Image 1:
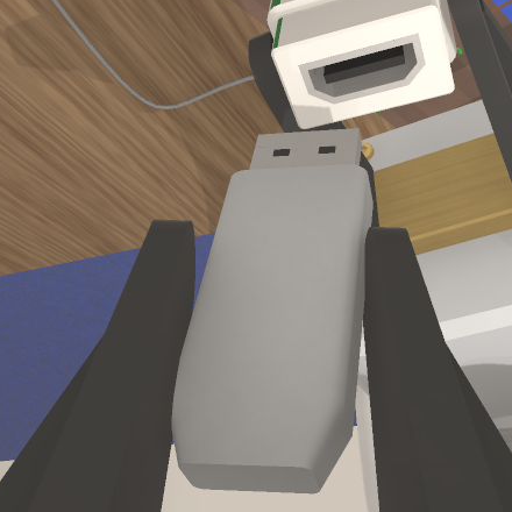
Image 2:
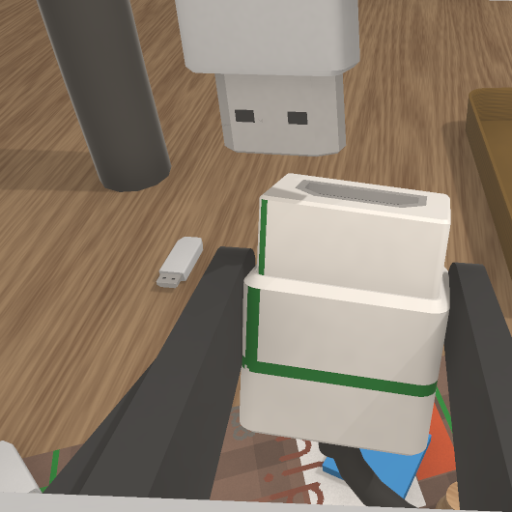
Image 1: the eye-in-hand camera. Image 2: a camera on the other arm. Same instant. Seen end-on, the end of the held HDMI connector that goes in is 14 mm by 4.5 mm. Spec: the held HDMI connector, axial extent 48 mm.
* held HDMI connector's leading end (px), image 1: (311, 142)
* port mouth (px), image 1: (364, 72)
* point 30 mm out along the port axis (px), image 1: (368, 210)
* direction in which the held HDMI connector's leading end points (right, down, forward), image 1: [0.11, -0.74, 0.66]
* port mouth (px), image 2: (361, 194)
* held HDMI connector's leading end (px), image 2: (282, 149)
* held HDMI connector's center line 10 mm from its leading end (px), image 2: (273, 59)
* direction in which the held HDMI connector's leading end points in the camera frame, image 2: [0.01, 0.90, 0.44]
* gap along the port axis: 5.5 mm
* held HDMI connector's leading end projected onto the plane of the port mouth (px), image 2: (280, 195)
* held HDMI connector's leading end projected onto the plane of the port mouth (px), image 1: (312, 121)
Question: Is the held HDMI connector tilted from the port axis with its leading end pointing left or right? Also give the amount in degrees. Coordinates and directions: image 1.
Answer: 5° right
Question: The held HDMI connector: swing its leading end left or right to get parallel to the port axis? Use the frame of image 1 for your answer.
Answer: left
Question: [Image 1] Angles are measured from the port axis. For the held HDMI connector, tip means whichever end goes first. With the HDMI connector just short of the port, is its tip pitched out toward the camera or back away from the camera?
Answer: Out toward the camera
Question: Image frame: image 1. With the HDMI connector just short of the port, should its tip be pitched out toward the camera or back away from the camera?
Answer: Back away from the camera
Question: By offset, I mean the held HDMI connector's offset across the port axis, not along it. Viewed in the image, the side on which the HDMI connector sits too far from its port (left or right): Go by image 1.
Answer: Left
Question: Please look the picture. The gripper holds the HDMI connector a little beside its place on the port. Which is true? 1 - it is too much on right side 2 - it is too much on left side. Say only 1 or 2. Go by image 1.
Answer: 2
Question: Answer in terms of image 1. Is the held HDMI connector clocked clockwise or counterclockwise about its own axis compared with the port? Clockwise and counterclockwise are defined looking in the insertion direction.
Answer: clockwise
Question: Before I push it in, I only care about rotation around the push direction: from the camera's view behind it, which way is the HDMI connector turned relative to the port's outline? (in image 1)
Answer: Clockwise
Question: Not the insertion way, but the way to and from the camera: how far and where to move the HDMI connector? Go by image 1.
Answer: 8.0 mm closer to the camera
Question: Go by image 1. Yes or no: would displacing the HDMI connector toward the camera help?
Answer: Yes
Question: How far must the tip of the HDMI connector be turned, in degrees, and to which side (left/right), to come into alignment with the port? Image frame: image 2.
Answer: 8 degrees, left
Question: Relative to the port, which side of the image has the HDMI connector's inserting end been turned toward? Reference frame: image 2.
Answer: Right
